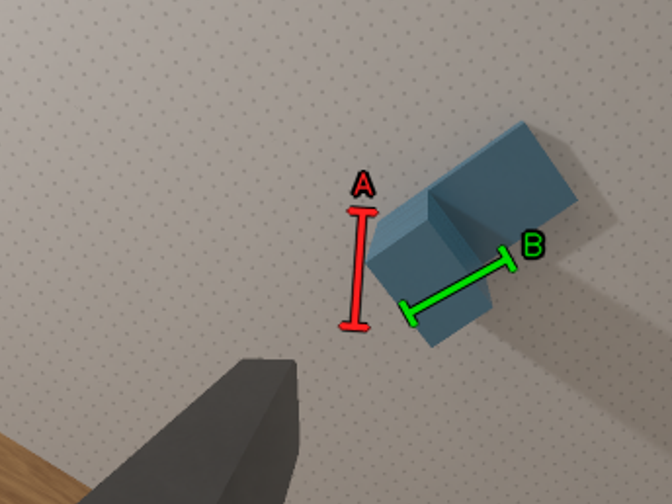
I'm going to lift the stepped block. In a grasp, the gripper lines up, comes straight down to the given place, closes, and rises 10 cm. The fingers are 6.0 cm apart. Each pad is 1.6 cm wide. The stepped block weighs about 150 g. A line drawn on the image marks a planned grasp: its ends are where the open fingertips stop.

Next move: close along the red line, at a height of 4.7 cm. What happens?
It slips out as the fingers close.
